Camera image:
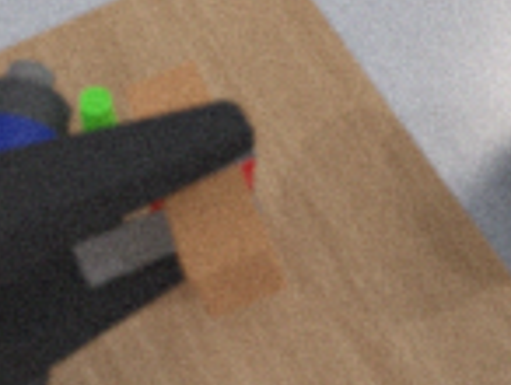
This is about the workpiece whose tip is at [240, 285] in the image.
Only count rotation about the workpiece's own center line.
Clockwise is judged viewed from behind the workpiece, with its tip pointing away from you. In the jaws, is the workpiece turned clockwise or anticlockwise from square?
clockwise
